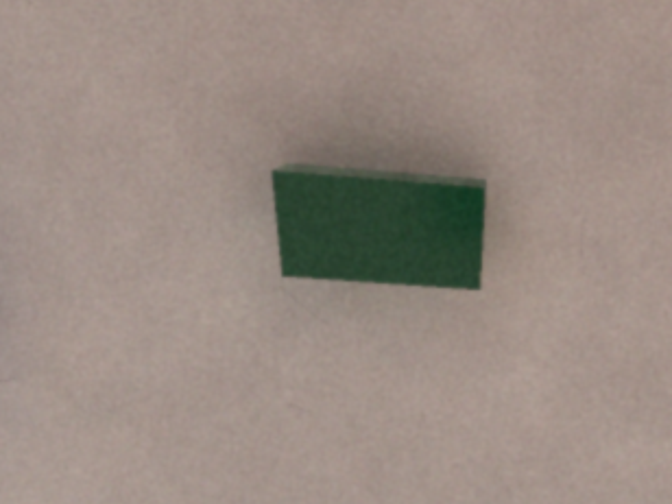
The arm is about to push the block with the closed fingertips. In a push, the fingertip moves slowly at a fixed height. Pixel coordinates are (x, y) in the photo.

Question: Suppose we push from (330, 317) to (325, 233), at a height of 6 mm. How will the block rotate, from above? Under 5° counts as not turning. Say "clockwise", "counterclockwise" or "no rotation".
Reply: clockwise
